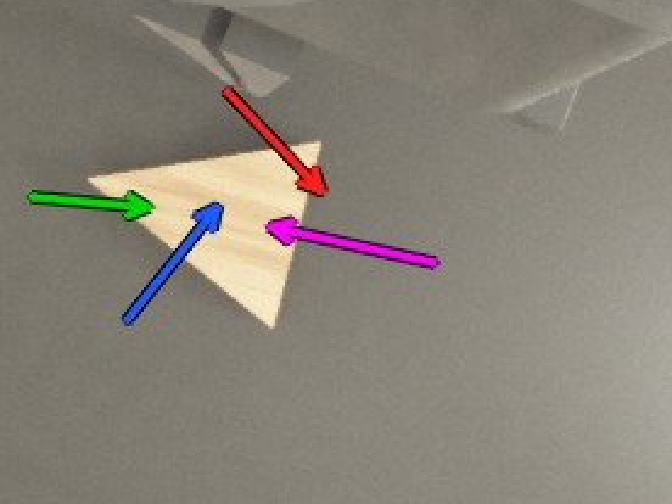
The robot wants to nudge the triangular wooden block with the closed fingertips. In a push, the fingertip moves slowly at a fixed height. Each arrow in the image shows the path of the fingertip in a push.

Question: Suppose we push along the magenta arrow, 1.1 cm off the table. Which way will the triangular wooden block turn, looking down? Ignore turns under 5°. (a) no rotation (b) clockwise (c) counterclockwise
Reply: a
